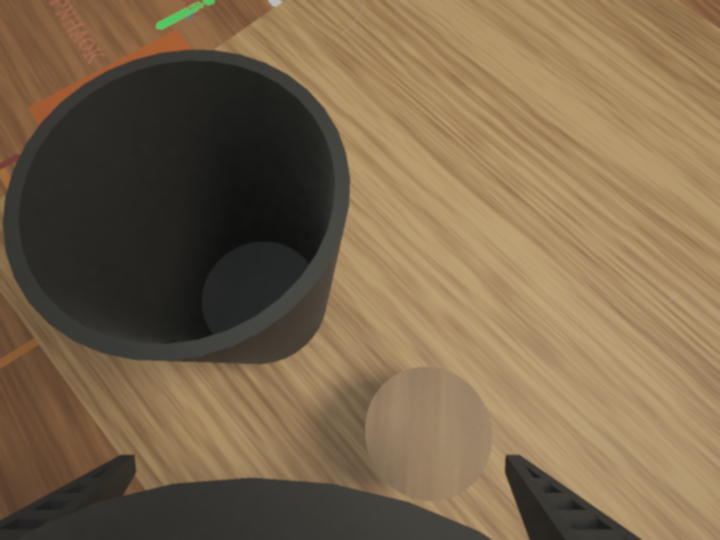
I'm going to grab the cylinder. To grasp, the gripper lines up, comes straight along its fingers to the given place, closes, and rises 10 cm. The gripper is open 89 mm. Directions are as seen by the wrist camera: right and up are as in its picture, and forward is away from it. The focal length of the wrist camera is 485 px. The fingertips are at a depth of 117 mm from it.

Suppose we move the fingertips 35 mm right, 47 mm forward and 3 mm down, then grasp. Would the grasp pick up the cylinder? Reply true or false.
true

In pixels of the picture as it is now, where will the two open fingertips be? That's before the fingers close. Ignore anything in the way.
(302, 417) and (566, 417)

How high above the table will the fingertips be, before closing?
26 mm
